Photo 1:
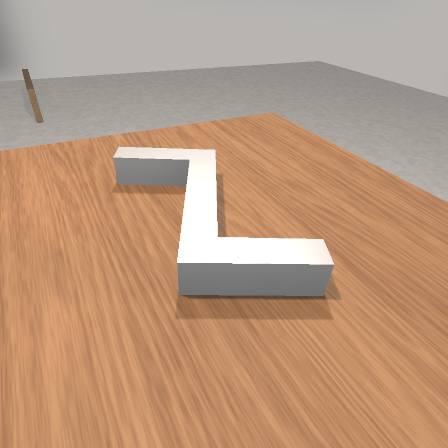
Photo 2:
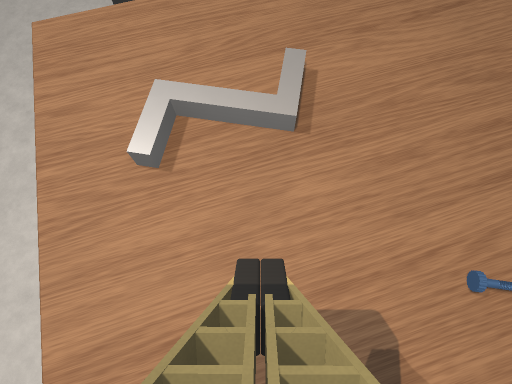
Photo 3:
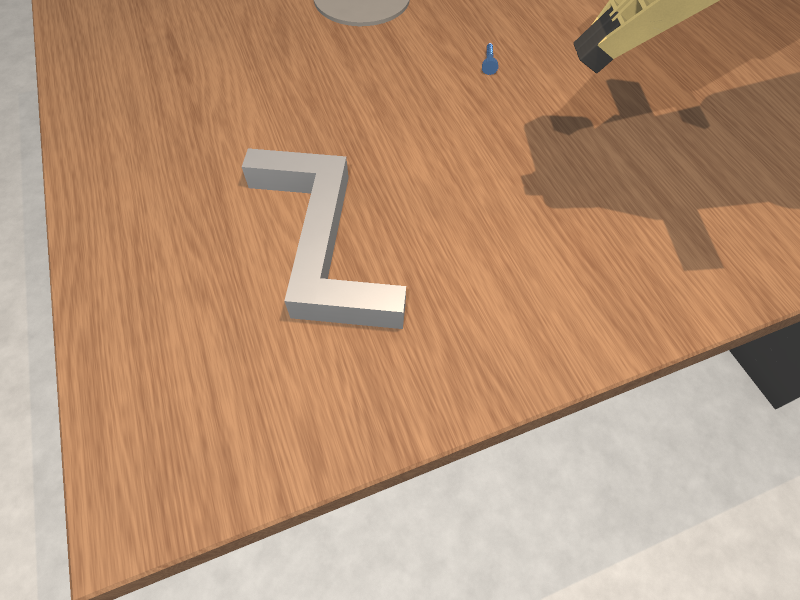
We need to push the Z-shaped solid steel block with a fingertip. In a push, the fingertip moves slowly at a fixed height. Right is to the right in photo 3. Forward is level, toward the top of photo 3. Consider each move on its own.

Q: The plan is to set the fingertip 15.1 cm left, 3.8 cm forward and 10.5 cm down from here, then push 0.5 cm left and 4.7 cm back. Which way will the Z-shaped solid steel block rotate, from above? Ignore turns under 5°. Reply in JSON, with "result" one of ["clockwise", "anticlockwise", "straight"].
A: {"result": "straight"}

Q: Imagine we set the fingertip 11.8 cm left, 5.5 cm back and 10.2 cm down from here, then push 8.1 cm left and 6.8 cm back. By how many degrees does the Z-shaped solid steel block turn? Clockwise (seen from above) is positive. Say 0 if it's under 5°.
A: 31

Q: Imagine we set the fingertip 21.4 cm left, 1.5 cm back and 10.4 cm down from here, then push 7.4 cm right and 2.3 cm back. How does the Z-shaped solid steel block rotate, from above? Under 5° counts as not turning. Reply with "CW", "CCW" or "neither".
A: CW

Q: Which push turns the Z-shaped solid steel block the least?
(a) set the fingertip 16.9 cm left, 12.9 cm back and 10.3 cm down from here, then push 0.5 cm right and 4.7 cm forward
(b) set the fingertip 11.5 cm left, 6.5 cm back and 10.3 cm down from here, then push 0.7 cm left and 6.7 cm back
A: (a)
